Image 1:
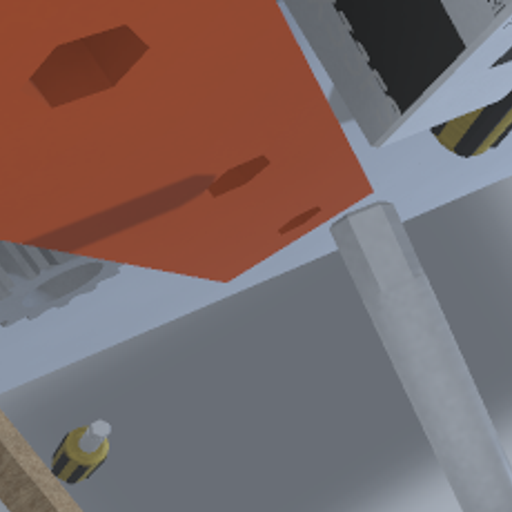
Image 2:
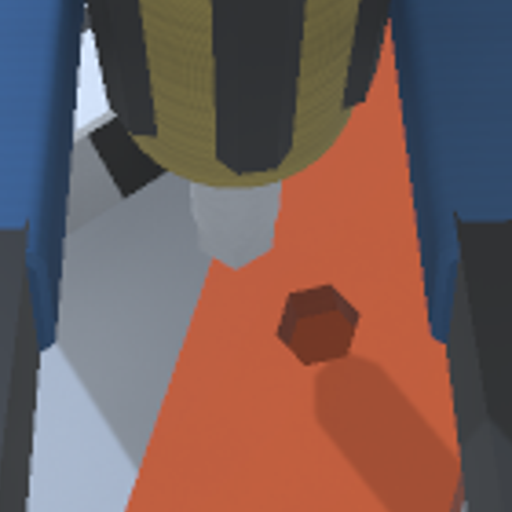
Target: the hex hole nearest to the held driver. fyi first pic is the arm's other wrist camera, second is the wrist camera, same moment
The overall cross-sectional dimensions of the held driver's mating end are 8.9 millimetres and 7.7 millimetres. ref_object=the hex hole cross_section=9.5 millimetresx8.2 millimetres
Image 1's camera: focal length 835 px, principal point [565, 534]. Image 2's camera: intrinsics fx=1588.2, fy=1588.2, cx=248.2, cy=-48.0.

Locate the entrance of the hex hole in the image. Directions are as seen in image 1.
[238, 176]
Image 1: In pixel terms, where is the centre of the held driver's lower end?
[359, 212]
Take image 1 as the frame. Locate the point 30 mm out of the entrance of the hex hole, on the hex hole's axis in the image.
[381, 395]
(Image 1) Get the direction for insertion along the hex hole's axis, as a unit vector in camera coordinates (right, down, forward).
[-0.50, -0.82, -0.28]
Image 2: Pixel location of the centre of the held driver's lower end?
[235, 230]
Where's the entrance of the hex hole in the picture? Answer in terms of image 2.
[318, 324]
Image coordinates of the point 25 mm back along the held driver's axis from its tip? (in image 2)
[235, 155]
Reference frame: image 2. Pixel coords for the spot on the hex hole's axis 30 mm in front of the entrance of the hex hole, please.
[291, 239]
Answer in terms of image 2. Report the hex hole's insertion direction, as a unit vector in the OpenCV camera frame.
[0.12, 0.47, 0.88]
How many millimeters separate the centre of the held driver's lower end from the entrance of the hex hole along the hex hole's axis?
9.6 mm
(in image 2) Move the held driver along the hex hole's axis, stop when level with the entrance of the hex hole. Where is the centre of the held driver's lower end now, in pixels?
[246, 257]
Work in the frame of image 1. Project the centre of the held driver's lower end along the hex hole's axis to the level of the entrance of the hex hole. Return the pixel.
[315, 141]
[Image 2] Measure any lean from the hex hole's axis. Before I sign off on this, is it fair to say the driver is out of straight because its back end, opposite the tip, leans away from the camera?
No
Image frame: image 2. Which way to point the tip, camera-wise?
Toward the camera.
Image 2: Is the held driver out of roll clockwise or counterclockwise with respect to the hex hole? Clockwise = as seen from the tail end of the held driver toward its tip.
Counterclockwise
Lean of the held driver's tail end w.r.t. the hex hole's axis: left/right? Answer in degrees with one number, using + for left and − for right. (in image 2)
-6.1
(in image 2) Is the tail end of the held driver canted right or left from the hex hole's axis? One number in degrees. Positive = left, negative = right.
-6.1
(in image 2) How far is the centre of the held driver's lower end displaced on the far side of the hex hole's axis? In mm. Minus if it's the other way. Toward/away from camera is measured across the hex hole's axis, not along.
+10.0
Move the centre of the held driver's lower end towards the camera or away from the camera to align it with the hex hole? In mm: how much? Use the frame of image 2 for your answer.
10.0 mm towards
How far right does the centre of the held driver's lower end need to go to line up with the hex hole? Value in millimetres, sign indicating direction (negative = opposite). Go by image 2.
+4.9
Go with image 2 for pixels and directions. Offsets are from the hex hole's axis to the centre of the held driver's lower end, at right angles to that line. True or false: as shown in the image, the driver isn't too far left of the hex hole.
False
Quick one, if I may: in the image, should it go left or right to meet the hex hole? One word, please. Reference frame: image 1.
left
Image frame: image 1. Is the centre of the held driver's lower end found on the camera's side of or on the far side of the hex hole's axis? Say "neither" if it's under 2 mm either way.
Far side
